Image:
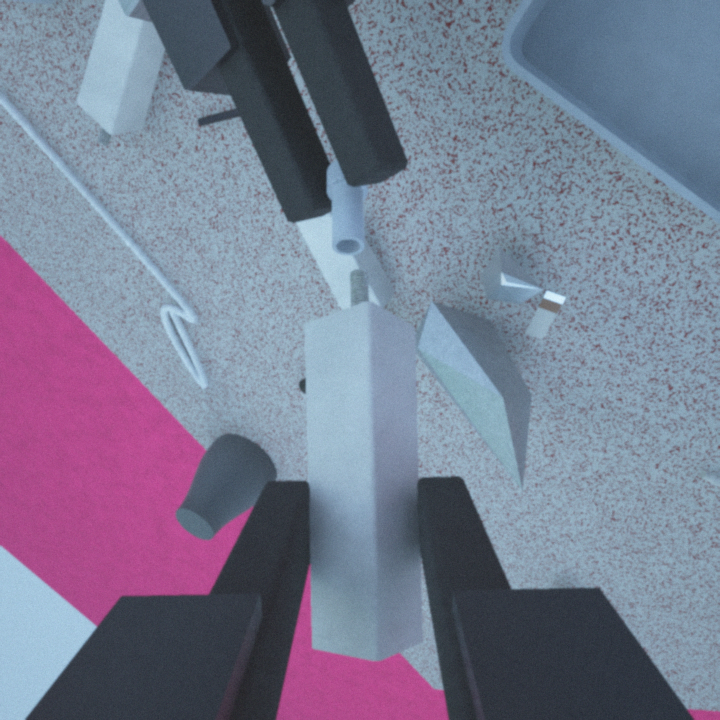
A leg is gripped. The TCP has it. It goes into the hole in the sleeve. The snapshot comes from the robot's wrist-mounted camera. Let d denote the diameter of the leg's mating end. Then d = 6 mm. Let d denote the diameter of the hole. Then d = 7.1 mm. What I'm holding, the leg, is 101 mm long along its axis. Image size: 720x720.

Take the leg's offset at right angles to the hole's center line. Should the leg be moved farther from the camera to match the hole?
No

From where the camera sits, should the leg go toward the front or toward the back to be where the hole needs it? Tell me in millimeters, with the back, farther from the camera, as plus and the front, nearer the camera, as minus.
-11.8 mm

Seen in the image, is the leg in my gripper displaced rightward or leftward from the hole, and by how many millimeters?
Rightward, 3.1 mm
